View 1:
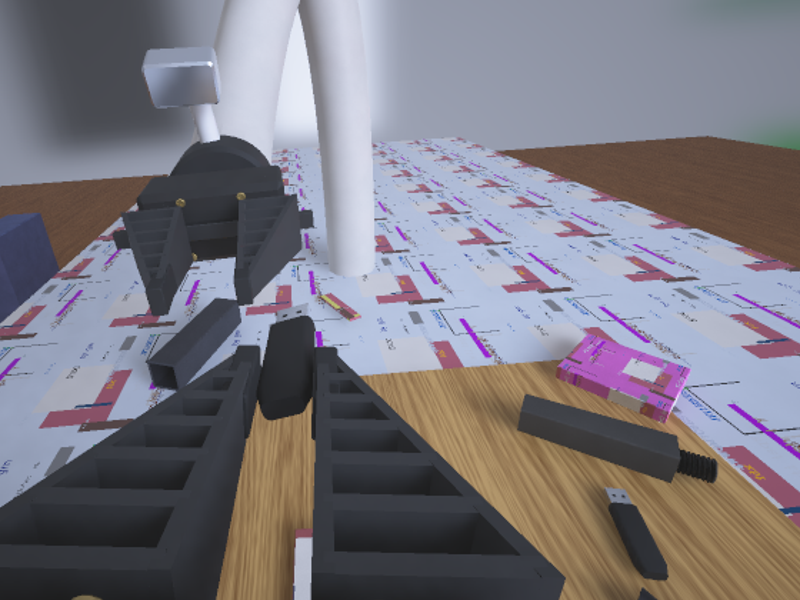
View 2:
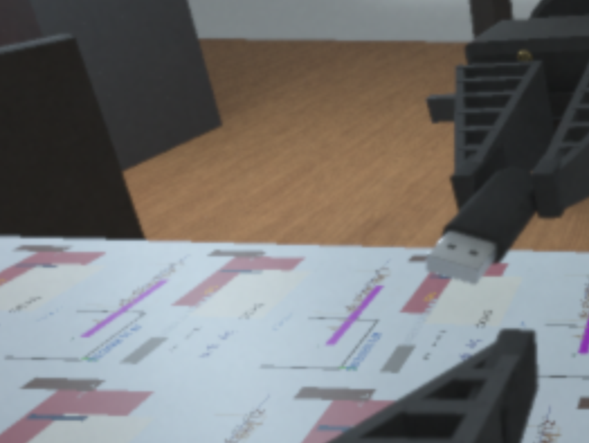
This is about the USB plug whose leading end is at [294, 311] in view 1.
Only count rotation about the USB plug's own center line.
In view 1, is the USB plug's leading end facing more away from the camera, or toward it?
away

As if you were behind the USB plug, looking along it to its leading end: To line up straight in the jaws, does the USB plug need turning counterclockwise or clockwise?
clockwise

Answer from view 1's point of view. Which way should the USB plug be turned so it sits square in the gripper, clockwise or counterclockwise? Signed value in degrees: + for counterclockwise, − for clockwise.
-19

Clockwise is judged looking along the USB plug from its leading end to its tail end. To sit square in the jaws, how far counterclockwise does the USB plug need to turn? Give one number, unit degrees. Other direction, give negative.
+19
